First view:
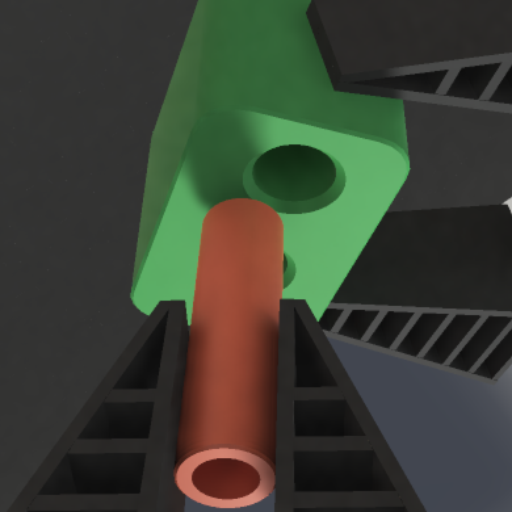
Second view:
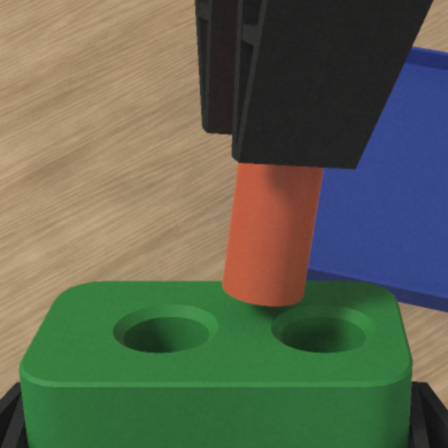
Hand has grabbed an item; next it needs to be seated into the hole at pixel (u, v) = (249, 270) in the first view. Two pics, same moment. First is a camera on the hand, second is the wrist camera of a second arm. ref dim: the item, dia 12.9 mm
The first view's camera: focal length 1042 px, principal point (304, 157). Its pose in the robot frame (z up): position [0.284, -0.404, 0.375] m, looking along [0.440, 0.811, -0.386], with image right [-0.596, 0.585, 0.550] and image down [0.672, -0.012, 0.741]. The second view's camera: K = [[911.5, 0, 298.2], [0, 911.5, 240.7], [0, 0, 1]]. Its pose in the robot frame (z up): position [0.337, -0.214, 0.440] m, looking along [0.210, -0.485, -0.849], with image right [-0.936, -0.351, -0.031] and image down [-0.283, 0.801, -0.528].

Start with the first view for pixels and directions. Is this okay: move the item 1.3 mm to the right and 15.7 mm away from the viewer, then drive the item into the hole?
No. Swing the item's back end 9° away from the viewer, pivoting on its leading end. Then make that move, and slide it straight in.
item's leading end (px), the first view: (242, 229)
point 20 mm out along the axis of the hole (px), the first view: (245, 371)
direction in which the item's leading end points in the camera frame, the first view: [0.00, -0.61, 0.79]
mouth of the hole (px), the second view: (166, 327)
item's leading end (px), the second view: (262, 289)
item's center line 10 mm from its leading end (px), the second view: (271, 229)
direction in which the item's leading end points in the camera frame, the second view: [-0.15, 0.94, 0.32]
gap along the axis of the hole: 4.0 mm
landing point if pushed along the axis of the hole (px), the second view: (263, 312)
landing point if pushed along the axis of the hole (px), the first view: (243, 210)
